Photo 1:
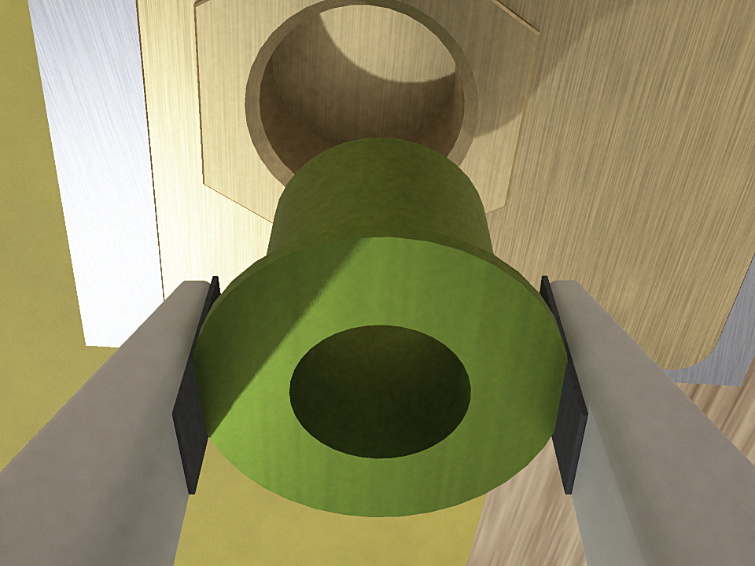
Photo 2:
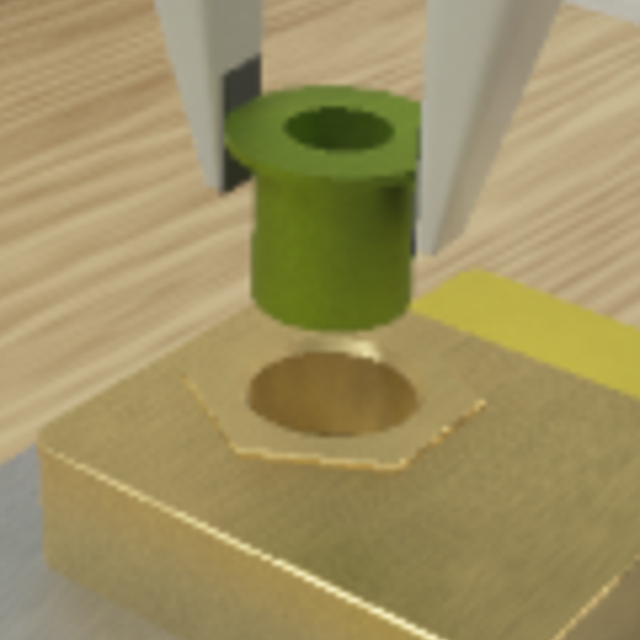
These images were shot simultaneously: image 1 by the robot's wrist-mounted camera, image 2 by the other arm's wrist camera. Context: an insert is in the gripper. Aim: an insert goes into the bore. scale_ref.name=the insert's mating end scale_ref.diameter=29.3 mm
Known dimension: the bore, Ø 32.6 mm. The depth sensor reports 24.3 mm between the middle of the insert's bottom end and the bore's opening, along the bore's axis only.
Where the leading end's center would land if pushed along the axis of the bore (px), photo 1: x=380, y=156
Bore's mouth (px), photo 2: x=332, y=385
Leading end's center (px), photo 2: x=331, y=293
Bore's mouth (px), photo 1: x=361, y=114
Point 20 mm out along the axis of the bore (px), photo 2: x=337, y=293
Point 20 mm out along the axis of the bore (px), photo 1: x=359, y=173
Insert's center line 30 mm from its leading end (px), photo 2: x=338, y=140
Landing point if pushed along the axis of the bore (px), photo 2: x=325, y=406
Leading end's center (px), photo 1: x=380, y=235
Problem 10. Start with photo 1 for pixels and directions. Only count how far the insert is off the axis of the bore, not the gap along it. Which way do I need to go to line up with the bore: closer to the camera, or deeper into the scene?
Closer to the camera.
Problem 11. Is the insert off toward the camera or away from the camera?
away from the camera
